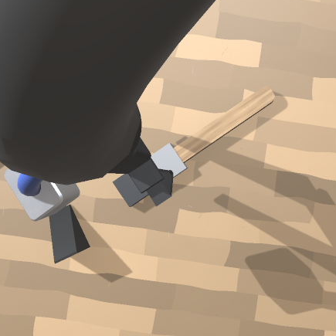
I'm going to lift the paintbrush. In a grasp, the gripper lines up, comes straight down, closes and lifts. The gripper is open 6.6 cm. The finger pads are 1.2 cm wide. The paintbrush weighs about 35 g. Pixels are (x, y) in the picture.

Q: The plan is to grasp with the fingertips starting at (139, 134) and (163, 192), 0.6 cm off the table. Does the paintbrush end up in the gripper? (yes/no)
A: yes
